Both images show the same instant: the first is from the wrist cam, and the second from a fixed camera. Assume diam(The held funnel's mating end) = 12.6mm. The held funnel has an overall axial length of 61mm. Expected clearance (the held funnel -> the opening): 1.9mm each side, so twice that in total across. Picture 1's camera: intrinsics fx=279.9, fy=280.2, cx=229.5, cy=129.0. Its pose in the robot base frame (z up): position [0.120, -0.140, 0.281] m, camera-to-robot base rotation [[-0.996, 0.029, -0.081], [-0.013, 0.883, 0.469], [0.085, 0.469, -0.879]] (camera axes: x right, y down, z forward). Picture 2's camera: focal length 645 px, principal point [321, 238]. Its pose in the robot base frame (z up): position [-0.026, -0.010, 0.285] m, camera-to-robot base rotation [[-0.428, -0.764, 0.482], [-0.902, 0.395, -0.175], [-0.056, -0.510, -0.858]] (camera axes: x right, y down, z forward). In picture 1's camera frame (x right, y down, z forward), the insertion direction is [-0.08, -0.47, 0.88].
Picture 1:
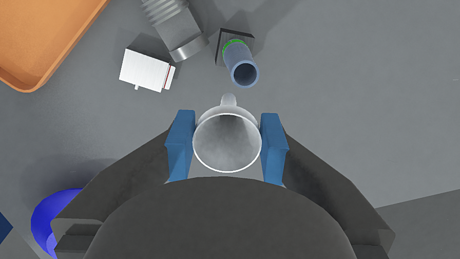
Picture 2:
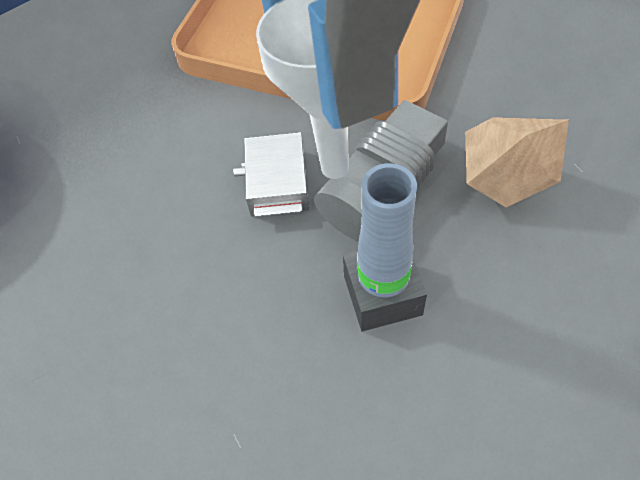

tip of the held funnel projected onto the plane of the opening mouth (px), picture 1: [228, 96]
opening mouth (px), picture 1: [245, 74]
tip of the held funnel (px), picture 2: [335, 168]
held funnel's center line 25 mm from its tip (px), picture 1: [228, 114]
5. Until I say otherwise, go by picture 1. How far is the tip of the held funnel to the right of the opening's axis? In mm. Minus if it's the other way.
-16.4
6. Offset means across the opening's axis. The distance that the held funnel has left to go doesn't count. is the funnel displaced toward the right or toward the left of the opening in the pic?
toward the left
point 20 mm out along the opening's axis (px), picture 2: [391, 151]
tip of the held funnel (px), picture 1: [228, 99]
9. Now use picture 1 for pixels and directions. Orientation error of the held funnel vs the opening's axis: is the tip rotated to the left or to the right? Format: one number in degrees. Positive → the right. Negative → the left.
5
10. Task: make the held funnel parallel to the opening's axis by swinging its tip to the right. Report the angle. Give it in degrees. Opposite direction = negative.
-5
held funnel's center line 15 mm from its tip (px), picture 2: [331, 139]
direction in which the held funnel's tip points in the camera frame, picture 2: [0.10, 0.58, 0.81]
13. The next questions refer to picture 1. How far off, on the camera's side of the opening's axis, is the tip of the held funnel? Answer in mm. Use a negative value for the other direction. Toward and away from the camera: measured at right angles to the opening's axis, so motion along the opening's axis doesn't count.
-11.4
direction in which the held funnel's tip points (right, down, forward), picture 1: [0.01, -0.47, 0.88]
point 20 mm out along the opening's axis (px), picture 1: [249, 84]
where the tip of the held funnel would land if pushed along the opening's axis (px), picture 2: [336, 178]
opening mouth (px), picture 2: [389, 185]
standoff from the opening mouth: 6.2 mm
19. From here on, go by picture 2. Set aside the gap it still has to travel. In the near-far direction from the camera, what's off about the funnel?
It's too far from the camera.
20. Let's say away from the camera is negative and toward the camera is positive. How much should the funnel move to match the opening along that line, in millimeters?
+3.5 mm
